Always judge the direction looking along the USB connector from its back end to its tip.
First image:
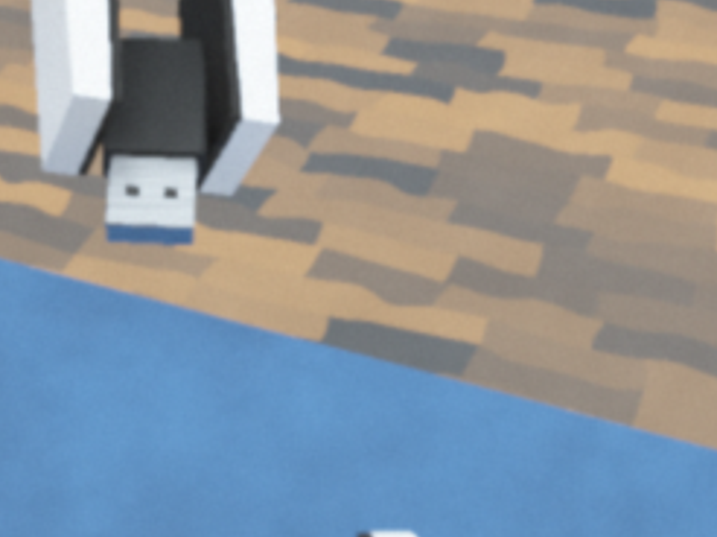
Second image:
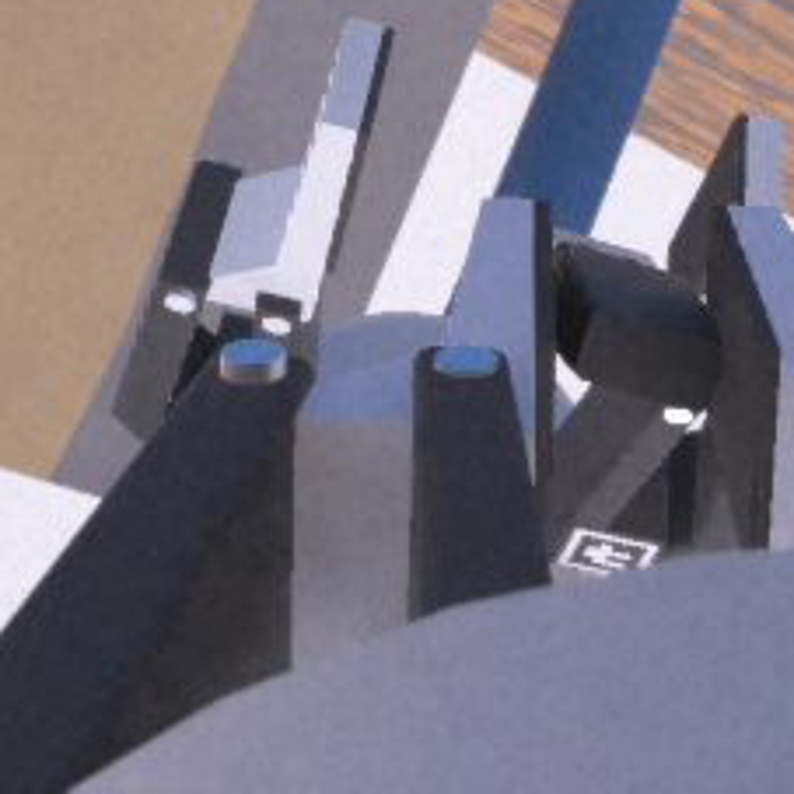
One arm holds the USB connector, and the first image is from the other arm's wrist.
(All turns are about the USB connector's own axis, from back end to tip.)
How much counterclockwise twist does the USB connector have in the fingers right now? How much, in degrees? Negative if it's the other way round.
-16
